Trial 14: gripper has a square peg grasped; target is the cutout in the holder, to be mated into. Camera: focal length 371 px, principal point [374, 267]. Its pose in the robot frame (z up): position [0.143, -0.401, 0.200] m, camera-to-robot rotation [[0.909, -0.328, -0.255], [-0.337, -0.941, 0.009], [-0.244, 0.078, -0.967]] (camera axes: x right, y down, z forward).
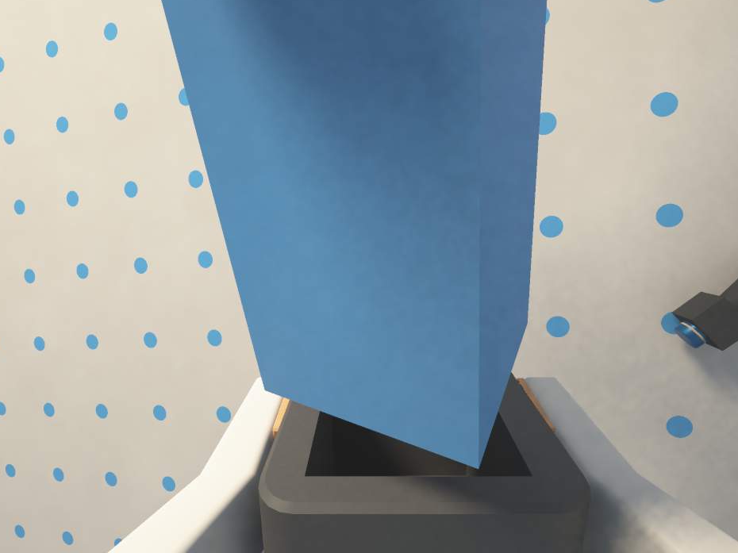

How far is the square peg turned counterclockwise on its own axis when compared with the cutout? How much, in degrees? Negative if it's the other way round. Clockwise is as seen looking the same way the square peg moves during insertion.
-30
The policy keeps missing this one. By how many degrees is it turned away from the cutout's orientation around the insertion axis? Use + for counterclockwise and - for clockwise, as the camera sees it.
-30°
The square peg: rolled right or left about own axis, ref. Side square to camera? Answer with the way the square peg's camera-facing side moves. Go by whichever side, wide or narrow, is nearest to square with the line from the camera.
left
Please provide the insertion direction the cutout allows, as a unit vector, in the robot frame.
[-0.38, -0.91, -0.15]
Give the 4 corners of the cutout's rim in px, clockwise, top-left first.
[330, 364], [473, 364], [532, 476], [304, 476]
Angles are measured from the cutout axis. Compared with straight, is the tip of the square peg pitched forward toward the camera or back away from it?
The tip is pitched back away from the camera.
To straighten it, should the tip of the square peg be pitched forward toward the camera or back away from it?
The tip should be pitched forward toward the camera.
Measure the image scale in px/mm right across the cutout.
4.4
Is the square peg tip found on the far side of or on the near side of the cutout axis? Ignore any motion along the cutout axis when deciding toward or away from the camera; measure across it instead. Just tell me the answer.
near side
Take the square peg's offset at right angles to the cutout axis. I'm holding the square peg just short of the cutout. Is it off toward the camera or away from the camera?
It's off toward the camera.
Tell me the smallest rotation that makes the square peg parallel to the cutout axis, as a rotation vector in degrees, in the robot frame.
[-9, 4, -4]
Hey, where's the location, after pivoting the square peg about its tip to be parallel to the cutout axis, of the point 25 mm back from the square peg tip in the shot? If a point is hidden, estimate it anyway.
[409, 237]
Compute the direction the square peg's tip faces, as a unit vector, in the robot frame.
[-0.31, -0.90, -0.31]
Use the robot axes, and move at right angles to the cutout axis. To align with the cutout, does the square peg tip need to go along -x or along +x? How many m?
0.000 m
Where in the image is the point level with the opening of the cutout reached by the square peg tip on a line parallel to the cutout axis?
[405, 424]
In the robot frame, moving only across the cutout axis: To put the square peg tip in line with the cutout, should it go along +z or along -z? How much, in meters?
-z, 0.006 m
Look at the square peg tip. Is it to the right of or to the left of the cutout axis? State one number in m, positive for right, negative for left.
-0.001
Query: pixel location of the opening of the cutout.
[408, 407]
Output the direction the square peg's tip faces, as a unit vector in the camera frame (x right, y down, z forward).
[0.10, 0.92, 0.37]
